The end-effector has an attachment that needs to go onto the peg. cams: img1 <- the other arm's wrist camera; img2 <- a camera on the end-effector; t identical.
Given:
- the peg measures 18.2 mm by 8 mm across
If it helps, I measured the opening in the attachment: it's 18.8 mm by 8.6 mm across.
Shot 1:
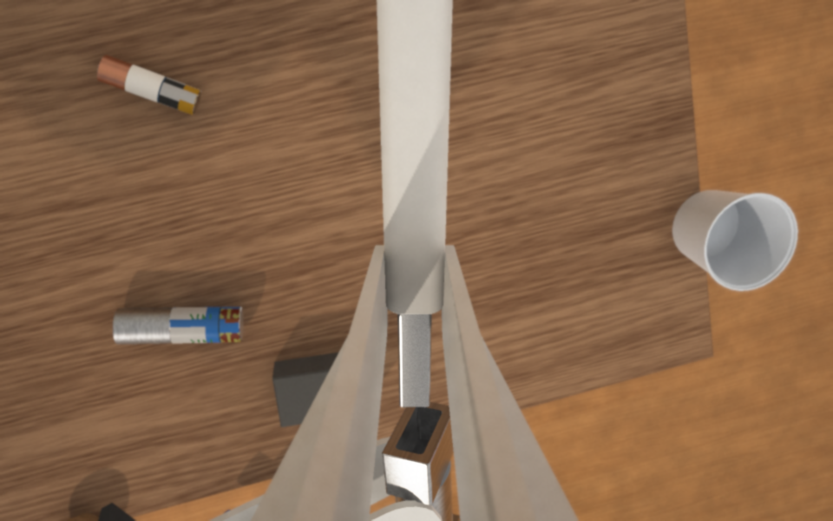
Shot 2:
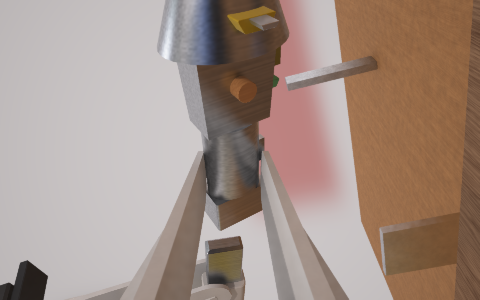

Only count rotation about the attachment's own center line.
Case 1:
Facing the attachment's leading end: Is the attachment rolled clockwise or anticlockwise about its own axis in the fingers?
Clockwise

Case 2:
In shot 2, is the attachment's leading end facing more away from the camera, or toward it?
Away
